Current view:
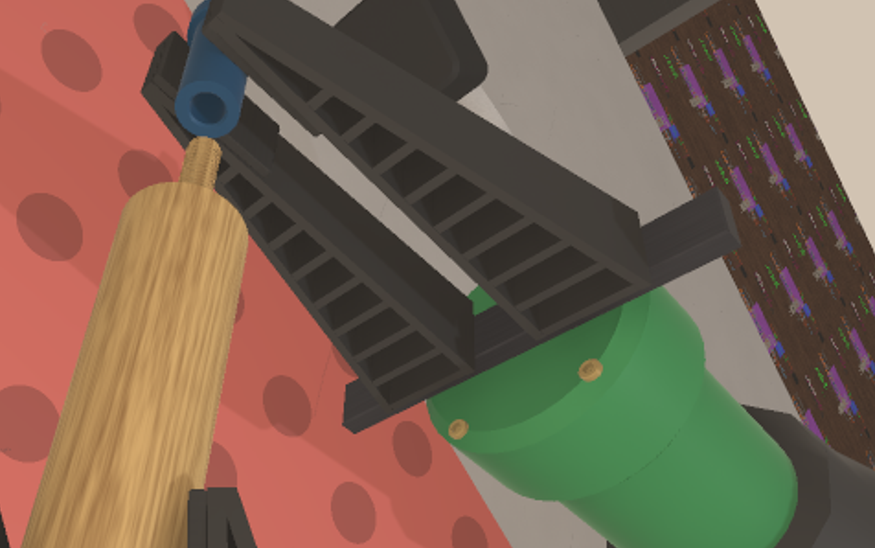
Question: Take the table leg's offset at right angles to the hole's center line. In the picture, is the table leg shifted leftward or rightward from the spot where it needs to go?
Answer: It's shifted rightward.
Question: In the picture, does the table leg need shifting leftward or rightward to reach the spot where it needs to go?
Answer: It needs shifting leftward.
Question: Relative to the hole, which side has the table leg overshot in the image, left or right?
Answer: Right
